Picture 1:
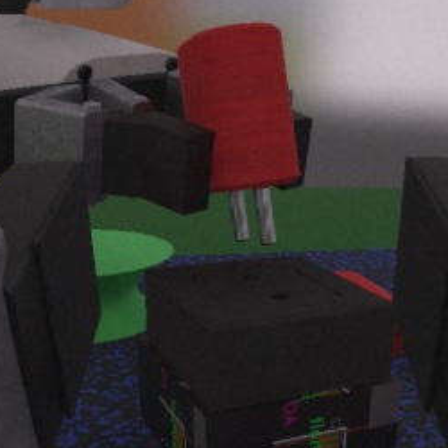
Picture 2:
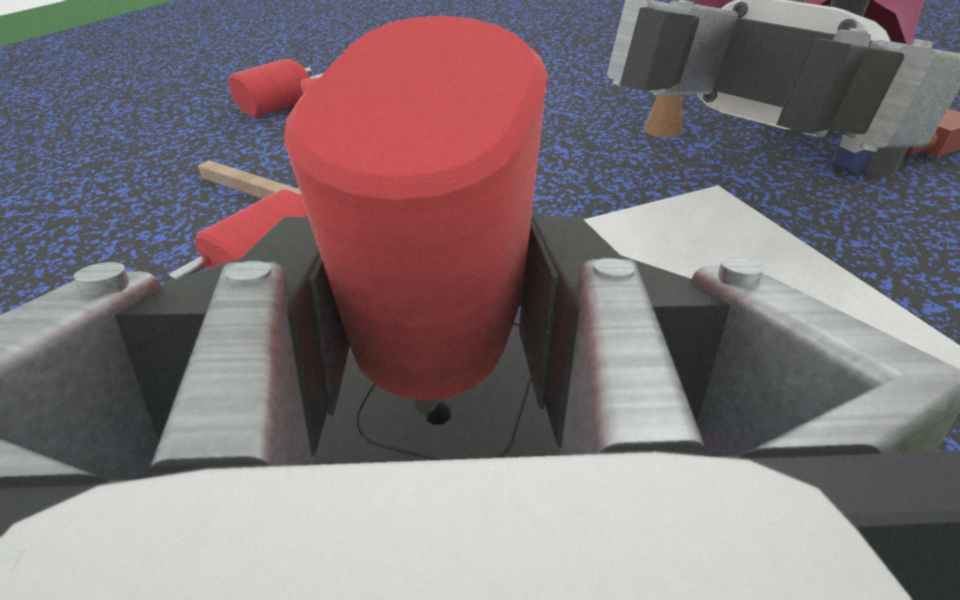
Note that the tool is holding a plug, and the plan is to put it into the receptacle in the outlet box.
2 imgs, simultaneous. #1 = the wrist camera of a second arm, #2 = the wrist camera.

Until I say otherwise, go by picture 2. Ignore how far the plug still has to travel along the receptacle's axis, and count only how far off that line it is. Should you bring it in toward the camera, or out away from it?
Out away from it
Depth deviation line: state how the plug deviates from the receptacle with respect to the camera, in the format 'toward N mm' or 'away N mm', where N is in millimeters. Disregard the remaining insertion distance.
toward 5 mm
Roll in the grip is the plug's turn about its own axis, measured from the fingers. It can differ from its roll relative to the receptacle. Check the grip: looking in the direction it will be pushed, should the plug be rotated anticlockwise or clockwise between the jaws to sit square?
It should be rotated anticlockwise between the jaws.
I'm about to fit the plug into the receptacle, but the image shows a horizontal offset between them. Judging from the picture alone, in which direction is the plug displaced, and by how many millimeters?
Left, 2 mm.
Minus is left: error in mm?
-2 mm
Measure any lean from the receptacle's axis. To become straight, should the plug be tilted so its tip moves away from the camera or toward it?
It should be tilted so its tip moves toward the camera.
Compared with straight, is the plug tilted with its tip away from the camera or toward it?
It's tilted with its tip away from the camera.
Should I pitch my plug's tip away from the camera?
No.
